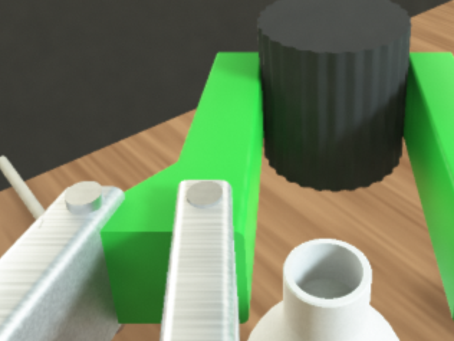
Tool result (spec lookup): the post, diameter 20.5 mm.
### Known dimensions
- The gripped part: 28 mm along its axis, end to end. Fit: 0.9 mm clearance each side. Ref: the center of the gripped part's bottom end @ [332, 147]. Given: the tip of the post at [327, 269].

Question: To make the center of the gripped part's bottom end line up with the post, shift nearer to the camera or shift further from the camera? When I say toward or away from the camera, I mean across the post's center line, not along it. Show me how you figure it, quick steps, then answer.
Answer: Lower end at [332, 147], post at [327, 269]
Gap along the axis ≈ 35.6 mm
Pushed straight on, it lands at [328, 274]
Its miss has a component of 4.9 px nearer to the camera
Scale that way ≈ 3.35 px/mm
Offset = 4.9 / 3.35 = 1.5 mm
So: further
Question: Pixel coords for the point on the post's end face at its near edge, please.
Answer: [325, 304]
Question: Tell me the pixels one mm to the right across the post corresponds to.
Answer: 4.3
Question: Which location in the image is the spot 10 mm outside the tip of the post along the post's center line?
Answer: [328, 237]
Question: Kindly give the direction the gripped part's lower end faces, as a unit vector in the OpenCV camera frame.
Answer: [0.02, 0.89, 0.46]
